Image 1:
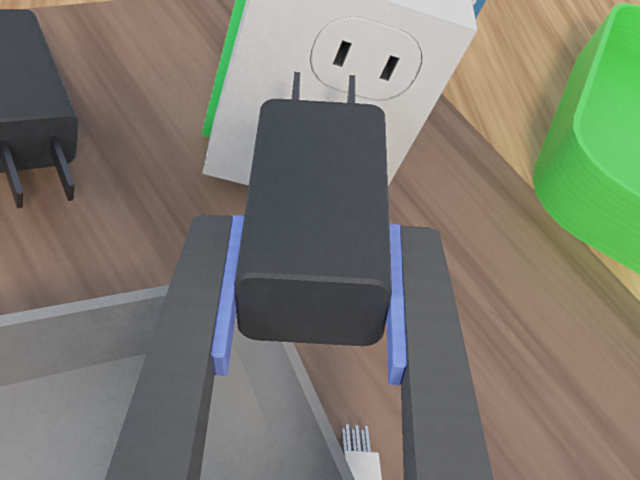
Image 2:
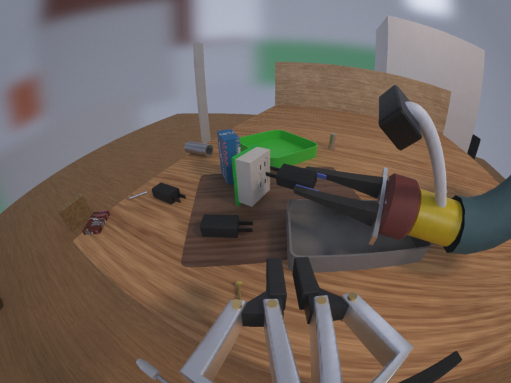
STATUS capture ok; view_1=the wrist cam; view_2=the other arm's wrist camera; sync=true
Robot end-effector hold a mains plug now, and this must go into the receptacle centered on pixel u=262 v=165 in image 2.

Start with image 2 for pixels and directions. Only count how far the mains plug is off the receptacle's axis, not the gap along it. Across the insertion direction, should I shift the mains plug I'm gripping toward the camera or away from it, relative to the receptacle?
I should shift it away from the camera.

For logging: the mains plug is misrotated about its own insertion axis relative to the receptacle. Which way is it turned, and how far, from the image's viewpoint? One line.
counterclockwise 16 degrees

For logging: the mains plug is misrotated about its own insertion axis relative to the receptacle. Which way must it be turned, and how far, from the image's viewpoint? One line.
clockwise 16 degrees

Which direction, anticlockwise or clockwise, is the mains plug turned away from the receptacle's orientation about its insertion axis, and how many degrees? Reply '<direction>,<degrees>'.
anticlockwise,16

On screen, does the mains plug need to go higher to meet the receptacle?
Yes

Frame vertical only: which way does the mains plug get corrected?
Toward the top

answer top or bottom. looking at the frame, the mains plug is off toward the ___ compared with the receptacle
bottom
